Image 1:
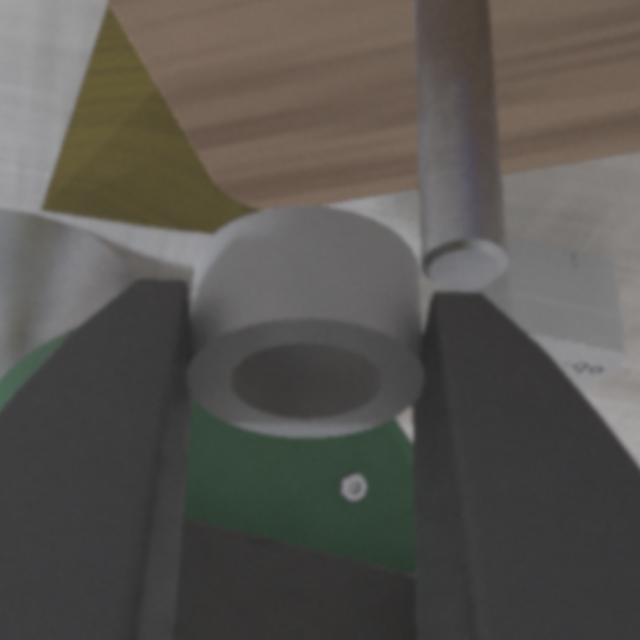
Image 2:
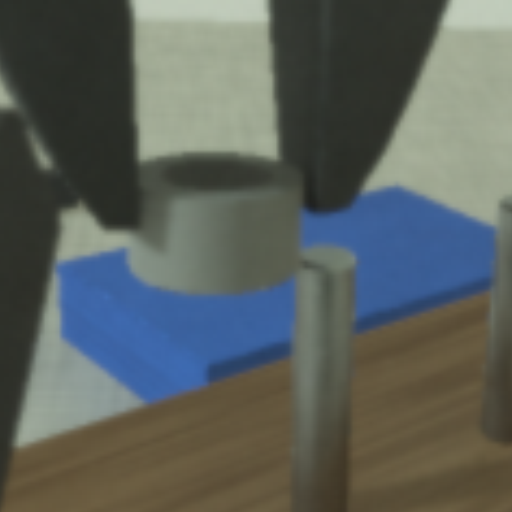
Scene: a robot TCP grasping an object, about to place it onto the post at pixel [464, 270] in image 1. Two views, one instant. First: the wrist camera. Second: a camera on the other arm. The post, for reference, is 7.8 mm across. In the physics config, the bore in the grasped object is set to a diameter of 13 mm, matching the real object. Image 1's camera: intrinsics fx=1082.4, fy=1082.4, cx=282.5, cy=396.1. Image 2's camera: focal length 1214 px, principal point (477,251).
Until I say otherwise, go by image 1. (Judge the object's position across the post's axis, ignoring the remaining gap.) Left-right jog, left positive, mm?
-14.2 mm
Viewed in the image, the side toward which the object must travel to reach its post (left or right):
Right
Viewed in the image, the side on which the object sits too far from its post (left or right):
Left
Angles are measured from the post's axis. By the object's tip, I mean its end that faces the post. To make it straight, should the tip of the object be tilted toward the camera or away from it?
The tip should be tilted 1.9° toward the camera.
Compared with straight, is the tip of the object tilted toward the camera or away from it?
The tip is tilted 1.9° away from the camera.
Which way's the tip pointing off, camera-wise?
Away from the camera.
